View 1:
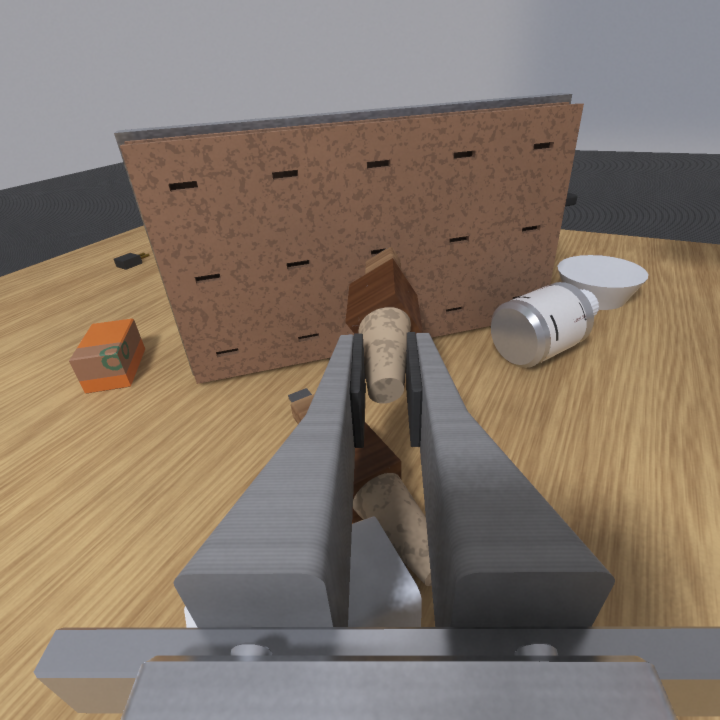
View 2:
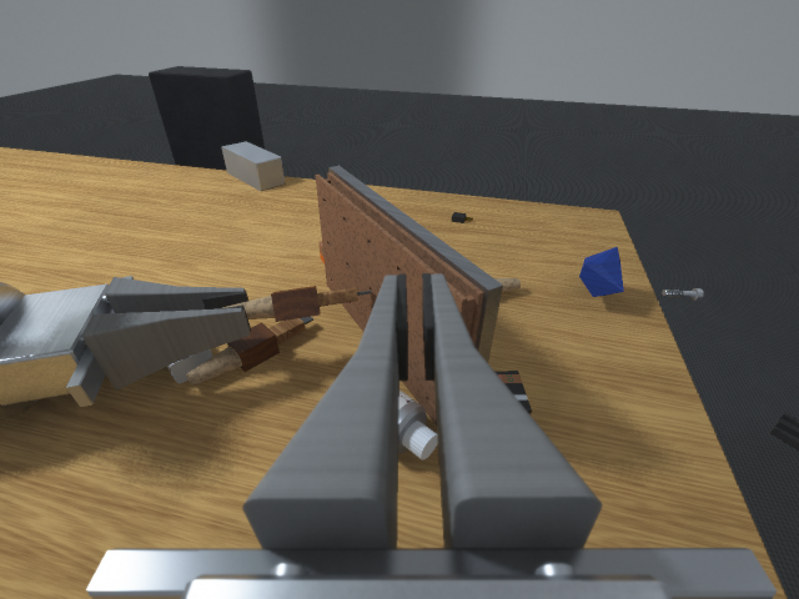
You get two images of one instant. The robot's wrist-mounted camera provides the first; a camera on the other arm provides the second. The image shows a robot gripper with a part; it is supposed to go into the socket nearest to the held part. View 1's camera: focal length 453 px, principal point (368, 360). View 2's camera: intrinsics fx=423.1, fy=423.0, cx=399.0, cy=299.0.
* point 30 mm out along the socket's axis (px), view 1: (408, 280)
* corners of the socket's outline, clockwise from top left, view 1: (371, 250), (392, 247), (392, 253), (371, 256)
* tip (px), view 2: (370, 291)
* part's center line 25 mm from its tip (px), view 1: (383, 281)
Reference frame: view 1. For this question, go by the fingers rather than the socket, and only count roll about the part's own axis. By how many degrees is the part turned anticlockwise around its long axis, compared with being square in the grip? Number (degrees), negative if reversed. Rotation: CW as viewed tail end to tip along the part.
31
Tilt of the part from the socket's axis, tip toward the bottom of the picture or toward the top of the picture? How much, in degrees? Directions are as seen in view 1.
3° up
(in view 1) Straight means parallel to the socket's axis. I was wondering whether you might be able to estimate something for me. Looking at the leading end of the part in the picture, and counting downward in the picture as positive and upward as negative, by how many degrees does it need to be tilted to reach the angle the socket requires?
+3°
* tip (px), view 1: (382, 252)
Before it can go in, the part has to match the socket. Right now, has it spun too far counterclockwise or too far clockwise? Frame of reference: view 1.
counterclockwise
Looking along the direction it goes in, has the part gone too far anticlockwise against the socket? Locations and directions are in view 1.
Yes
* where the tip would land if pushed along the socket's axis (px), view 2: (372, 291)
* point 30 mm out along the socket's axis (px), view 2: (325, 306)
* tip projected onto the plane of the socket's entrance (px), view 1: (381, 251)
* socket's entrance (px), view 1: (381, 252)
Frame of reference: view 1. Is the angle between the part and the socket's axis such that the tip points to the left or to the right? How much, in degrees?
17° right
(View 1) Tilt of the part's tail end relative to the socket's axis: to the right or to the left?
left
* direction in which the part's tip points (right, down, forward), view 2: [0.97, -0.15, 0.17]
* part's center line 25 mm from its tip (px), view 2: (329, 298)
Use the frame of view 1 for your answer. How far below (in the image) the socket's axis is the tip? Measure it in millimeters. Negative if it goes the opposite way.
0
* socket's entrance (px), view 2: (372, 291)
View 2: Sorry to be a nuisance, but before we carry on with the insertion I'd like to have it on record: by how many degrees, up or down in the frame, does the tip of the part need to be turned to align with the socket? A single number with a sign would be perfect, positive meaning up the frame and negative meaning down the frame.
+9°
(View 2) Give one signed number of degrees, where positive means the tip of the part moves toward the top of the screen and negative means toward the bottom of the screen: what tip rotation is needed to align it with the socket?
9
